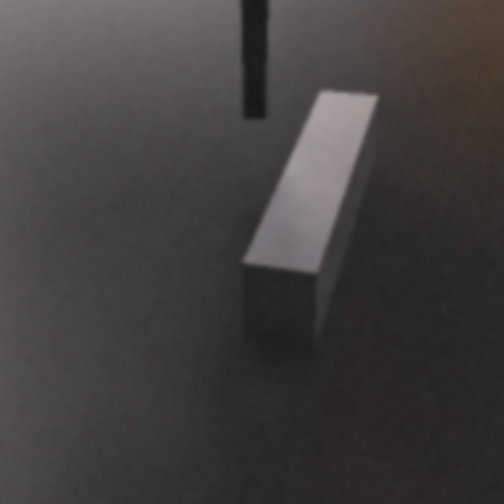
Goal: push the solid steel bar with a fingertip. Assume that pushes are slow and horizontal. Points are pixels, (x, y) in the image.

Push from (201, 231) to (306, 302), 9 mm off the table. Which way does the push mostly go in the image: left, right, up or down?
right

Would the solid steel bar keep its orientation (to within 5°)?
No.
